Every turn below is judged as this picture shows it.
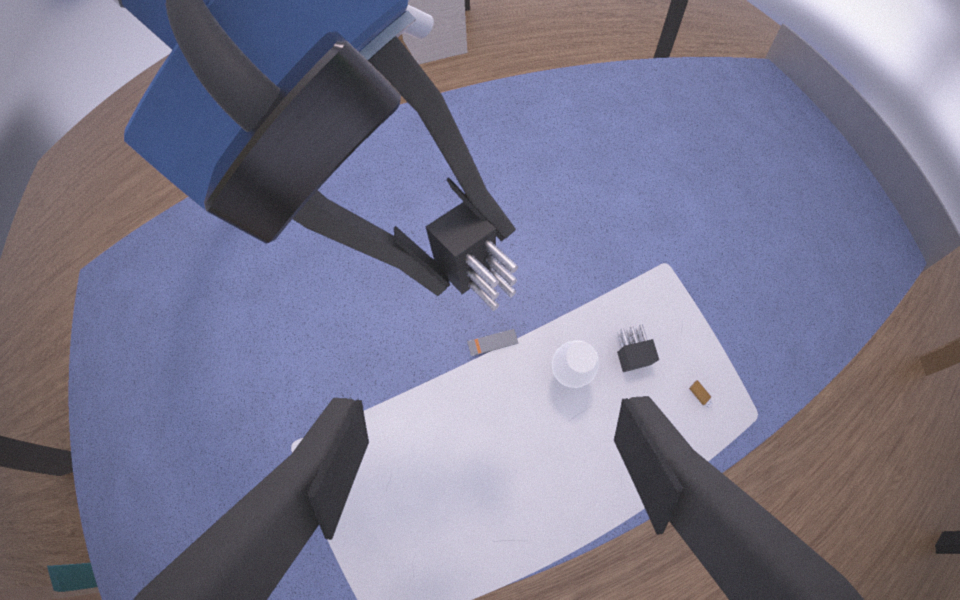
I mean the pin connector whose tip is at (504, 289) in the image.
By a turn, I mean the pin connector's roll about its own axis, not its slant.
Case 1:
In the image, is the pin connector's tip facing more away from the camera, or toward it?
Toward
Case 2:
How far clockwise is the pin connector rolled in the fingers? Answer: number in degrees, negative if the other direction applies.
+27
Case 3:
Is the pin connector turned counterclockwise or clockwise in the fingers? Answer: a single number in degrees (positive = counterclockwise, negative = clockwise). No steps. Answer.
-27
